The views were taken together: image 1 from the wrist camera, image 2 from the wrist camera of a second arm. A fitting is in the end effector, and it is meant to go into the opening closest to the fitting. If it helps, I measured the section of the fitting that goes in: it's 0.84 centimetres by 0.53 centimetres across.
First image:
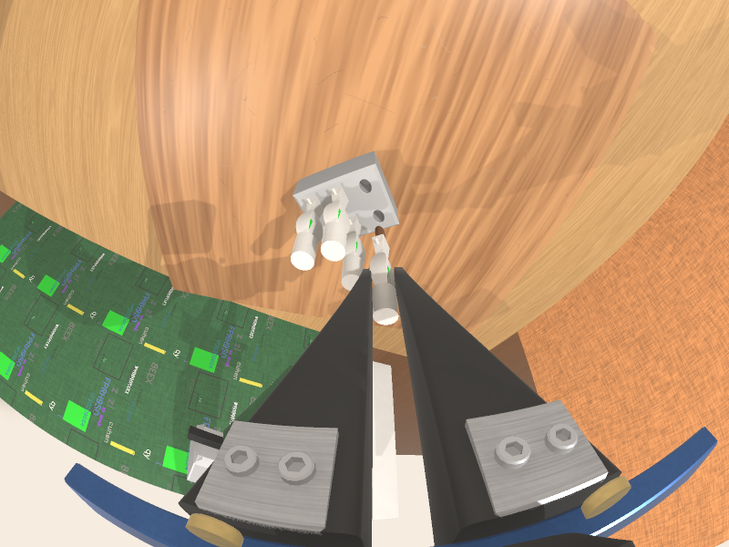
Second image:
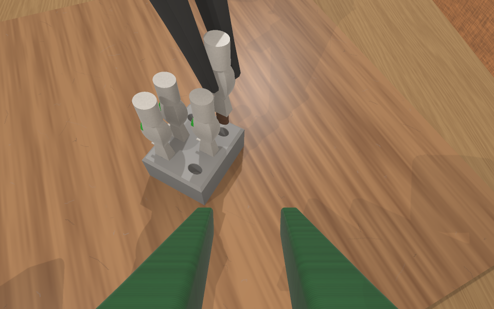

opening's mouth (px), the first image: (378,216)
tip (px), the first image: (379,231)
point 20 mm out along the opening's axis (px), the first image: (380,235)
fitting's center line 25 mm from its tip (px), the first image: (381,259)
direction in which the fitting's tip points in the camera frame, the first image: [0.00, -0.70, 0.71]
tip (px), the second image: (222,120)
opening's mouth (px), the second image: (222,131)
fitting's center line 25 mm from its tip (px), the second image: (220,93)
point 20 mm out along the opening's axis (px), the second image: (220,113)
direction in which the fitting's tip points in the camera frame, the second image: [-0.02, 0.51, 0.86]
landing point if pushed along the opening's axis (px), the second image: (223,132)
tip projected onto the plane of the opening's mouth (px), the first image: (378,218)

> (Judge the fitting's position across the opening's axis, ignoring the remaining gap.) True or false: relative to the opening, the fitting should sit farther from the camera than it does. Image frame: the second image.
True

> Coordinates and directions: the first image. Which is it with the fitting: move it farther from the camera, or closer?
Move it closer to the camera, 1.5 mm.
